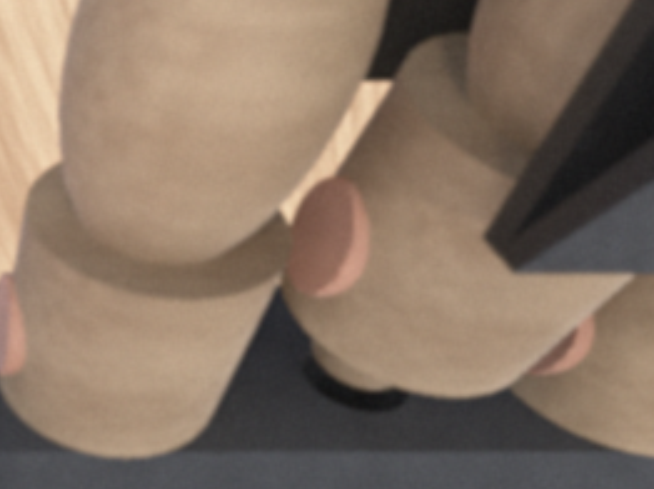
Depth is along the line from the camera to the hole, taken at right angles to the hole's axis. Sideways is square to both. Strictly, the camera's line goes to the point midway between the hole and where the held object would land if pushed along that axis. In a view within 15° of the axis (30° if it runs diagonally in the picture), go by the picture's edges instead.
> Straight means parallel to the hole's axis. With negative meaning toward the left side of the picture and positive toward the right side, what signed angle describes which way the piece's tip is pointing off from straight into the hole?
-5.8°

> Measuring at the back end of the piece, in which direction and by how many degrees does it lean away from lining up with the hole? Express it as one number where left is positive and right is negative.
-5.8°

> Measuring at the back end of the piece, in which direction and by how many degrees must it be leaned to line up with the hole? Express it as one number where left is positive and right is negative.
+5.8°

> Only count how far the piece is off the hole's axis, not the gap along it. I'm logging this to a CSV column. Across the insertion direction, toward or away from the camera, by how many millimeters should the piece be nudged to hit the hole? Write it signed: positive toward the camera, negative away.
-1.6

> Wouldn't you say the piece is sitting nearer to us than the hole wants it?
Yes

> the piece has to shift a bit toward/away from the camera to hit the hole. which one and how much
away, 1.6 mm

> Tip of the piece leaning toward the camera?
No

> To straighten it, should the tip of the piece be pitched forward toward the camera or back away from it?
The tip should be pitched forward toward the camera.

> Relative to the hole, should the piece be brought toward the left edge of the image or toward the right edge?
It should be brought toward the right edge.

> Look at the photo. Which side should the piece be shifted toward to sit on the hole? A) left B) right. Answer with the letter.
B

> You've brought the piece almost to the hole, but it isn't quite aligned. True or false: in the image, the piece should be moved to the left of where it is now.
False
